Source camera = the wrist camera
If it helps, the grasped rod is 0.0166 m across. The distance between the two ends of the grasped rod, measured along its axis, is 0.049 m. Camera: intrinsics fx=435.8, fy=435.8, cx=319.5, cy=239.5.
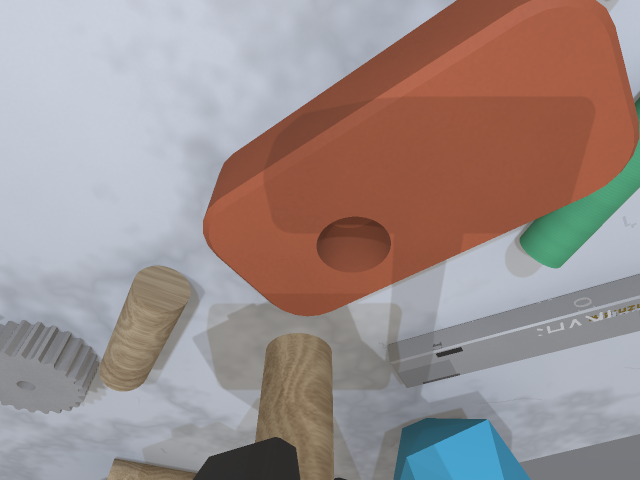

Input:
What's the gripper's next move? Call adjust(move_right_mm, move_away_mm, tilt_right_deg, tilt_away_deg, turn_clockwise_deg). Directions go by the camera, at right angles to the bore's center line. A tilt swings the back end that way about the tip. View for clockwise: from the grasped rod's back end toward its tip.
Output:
adjust(13.1, -26.8, 0, 0, 0)
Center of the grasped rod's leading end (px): (298,353)
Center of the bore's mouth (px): (353,246)
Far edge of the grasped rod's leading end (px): (300,372)
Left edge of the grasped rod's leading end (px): (266,353)
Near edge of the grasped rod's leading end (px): (297,333)
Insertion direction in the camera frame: [0.01, -0.65, 0.76]
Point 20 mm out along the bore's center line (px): (359,314)
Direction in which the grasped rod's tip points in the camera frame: [0.01, -0.65, 0.76]
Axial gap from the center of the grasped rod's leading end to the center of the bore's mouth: 0.010 m
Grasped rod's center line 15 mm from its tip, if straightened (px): (296,410)
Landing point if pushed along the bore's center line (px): (300,321)
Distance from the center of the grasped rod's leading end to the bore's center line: 0.030 m
